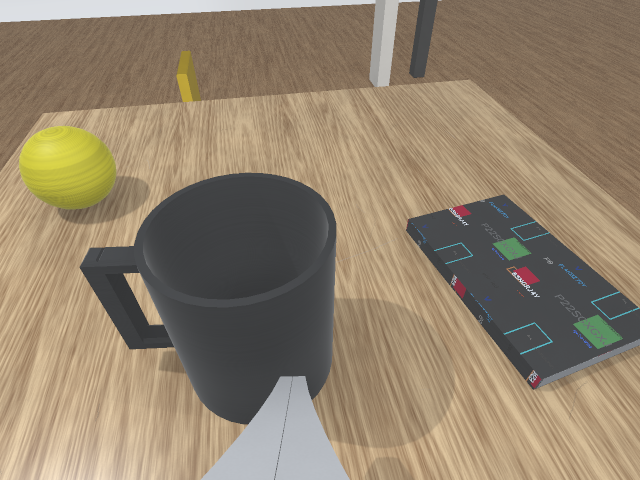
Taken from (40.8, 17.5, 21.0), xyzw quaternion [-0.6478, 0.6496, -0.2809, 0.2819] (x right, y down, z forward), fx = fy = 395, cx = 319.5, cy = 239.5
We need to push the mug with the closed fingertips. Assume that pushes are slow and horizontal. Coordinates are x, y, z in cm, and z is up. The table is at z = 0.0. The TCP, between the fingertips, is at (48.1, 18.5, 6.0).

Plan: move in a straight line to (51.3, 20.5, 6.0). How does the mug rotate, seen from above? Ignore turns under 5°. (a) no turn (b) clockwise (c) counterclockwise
a
